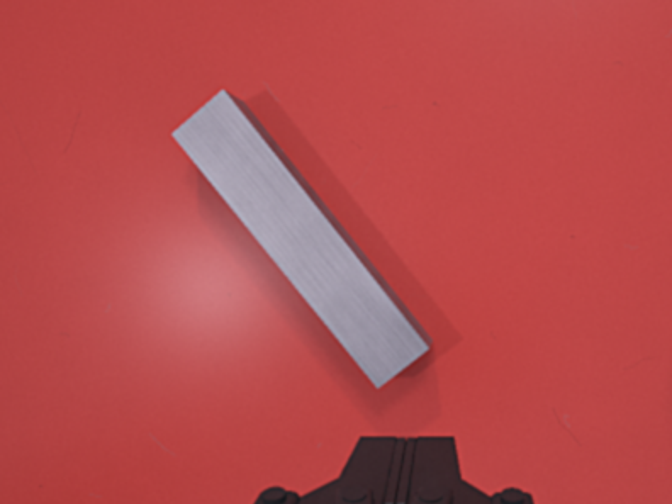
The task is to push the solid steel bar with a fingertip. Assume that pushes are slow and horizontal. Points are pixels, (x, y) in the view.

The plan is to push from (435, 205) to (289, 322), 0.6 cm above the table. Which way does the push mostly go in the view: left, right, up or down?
left

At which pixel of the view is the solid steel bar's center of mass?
(310, 243)

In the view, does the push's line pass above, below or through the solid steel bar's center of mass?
Below it

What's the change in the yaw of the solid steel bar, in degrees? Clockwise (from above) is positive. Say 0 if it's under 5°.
56
